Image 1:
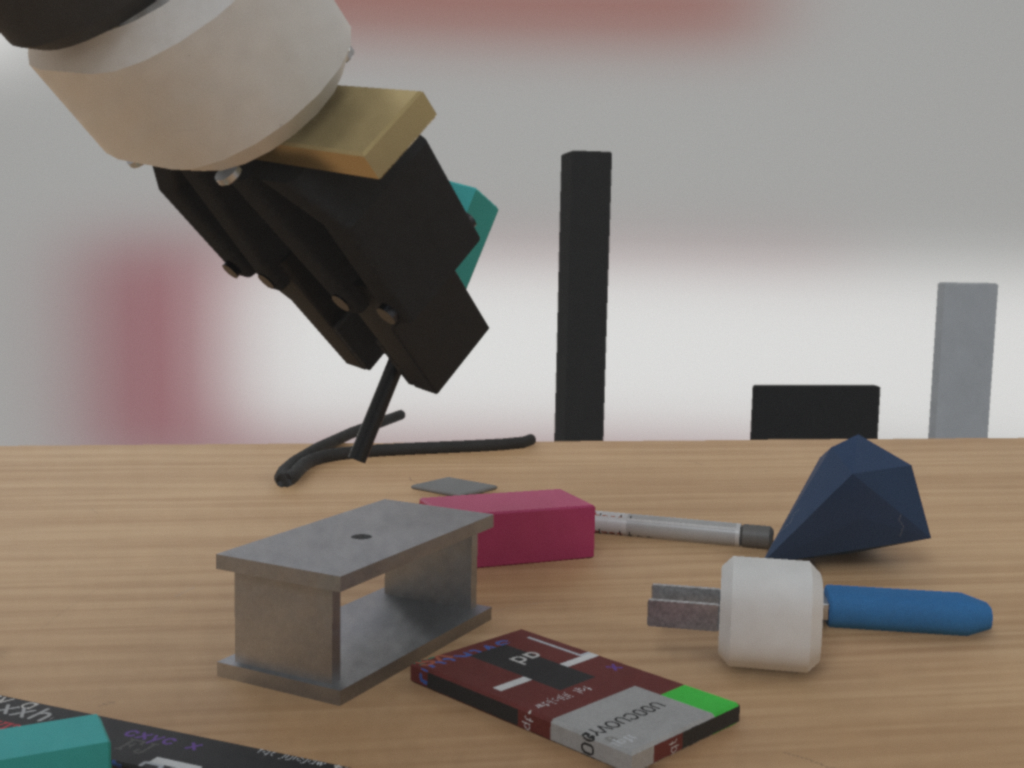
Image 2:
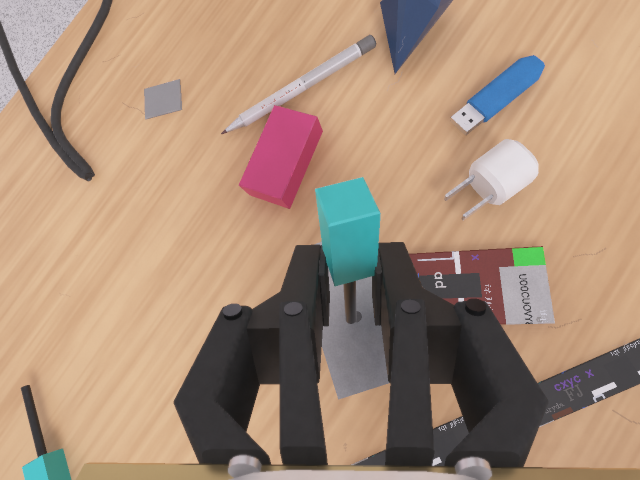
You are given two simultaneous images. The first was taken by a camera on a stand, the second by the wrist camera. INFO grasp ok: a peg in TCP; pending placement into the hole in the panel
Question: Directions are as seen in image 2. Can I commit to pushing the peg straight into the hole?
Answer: No. Tilt the peg's rear end 6 degrees left and 22 degrees down in the image, pivoting on its leading end. Move the peg 2 mm up in the image. Then guide it straight in.

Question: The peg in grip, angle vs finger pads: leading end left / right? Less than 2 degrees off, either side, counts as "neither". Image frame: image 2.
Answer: neither
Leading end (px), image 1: (356, 460)
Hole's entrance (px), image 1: (361, 536)
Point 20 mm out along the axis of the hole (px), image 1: (362, 453)
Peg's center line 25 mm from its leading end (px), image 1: (396, 361)
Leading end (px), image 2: (350, 318)
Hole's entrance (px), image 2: (356, 316)
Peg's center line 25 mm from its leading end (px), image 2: (349, 287)
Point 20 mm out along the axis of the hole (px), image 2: (350, 314)
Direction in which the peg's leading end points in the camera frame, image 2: [0.08, 0.59, 0.81]
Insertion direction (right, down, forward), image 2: [0.20, 0.23, 0.95]
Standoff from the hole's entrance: 19 mm
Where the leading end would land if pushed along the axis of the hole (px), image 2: (356, 320)
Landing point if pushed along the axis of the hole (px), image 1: (356, 537)

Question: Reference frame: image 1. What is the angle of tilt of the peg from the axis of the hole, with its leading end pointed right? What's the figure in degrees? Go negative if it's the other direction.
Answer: -22
